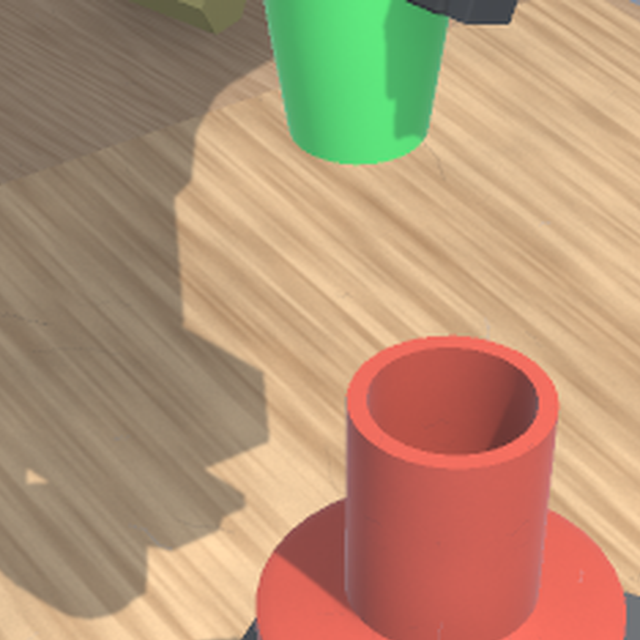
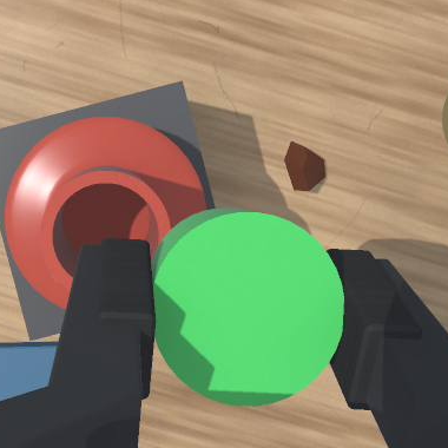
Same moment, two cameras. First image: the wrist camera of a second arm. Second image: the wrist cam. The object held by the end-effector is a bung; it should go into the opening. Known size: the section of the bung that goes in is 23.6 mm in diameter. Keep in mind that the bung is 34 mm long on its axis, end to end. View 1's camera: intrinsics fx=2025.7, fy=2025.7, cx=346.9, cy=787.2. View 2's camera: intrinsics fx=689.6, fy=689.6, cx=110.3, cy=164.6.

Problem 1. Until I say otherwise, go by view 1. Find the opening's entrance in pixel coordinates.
[452, 399]
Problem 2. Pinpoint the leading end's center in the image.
[358, 125]
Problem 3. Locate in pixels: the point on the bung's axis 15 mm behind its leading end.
[358, 19]
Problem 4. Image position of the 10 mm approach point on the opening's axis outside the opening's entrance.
[456, 341]
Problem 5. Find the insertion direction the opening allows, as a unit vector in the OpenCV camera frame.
[-0.01, 0.66, 0.75]
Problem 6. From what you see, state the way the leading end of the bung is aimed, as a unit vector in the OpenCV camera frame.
[0.01, 0.65, 0.76]
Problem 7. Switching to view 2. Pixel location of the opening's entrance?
[105, 236]
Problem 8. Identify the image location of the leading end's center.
[207, 267]
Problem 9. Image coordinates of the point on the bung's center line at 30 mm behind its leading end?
[241, 302]
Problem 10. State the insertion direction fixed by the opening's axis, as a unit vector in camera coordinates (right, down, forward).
[-0.01, -0.03, 1.00]
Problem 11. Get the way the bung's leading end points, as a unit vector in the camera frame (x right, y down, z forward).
[-0.01, -0.01, 1.00]
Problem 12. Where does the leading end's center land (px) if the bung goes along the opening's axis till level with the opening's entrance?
[184, 239]
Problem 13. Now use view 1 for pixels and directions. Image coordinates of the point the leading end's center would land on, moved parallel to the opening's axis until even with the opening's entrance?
[355, 347]
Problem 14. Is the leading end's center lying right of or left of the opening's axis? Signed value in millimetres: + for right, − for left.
-14.2
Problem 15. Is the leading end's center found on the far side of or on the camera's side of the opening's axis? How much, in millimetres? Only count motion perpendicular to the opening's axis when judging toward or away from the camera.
far side, 11.4 mm
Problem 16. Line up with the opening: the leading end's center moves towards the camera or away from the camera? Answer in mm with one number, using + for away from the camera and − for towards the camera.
-11.4
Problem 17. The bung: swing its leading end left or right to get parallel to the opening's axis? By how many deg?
left, 1°
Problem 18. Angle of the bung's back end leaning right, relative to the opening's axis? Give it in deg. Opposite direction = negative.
-1
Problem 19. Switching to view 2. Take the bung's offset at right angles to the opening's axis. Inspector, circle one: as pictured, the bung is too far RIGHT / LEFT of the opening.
Right
